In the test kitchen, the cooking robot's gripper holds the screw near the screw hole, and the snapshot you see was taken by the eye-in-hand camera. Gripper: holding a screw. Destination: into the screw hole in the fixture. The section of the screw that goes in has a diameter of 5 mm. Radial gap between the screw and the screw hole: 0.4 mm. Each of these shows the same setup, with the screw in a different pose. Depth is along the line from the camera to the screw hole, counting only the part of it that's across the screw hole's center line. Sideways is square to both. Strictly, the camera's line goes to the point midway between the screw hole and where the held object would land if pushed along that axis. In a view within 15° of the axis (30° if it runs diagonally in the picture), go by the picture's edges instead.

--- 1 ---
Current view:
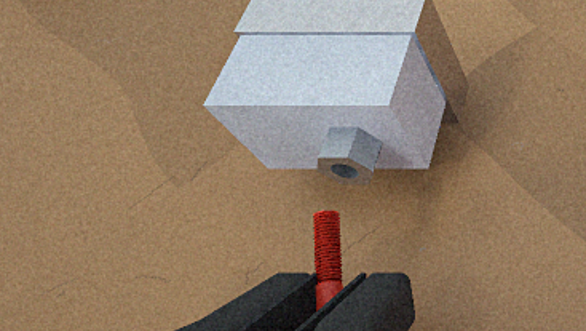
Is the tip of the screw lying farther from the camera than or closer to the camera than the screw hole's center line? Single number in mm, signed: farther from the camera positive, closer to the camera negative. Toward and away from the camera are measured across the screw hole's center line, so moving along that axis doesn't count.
-1.5

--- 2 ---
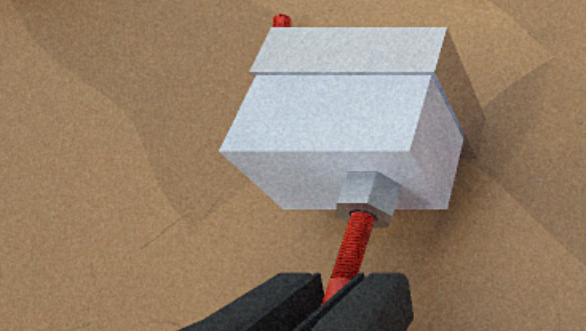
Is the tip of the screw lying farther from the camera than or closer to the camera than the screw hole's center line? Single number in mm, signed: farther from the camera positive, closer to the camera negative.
0.0
